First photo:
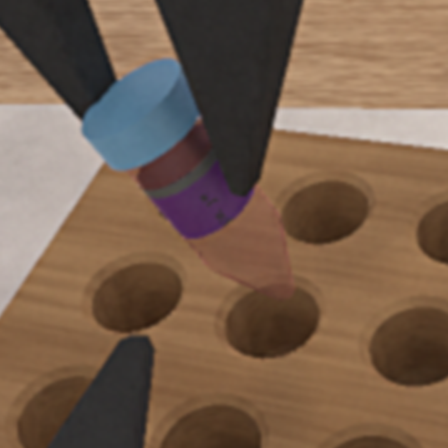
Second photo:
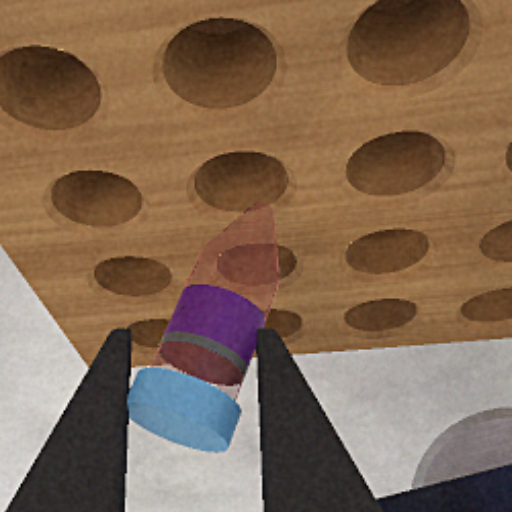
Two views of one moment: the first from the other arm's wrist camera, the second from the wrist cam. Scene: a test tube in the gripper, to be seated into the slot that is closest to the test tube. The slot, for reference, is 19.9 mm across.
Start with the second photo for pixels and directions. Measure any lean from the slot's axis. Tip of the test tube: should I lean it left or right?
Left.
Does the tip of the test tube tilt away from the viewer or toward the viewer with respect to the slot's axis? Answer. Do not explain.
toward
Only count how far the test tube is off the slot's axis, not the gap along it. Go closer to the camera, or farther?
Farther.
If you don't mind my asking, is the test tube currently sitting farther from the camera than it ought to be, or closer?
closer
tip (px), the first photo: (285, 292)
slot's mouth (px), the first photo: (270, 315)
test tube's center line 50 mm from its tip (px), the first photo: (130, 98)
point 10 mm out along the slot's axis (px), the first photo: (259, 282)
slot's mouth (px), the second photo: (241, 189)
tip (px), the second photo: (263, 208)
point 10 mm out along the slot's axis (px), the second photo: (242, 227)
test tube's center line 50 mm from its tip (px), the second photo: (175, 428)
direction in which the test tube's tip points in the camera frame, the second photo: [0.35, -0.86, 0.37]
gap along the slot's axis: 6.6 mm
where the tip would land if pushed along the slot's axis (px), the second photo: (261, 183)
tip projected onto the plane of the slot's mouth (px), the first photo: (292, 313)
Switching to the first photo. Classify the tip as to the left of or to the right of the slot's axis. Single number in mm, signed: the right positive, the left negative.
4.4
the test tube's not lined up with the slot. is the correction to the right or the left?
to the left
